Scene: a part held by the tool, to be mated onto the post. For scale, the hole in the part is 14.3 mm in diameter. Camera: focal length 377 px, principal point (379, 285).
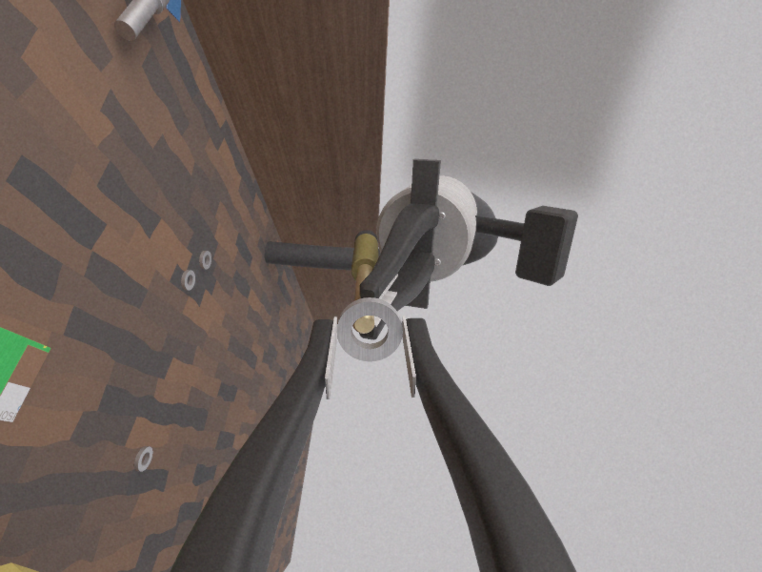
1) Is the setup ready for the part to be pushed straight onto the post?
Not yet. Tilt the part's rear end 4.2° away from the camera, pivoting on its leading end. Move the part 2.6 mm left. Then slide it straight on.
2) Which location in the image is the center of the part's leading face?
(369, 327)
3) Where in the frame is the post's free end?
(363, 325)
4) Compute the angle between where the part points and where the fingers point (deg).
6.9
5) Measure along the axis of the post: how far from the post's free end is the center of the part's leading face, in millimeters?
2.0 mm
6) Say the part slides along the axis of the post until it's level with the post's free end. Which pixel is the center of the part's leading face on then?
(369, 324)
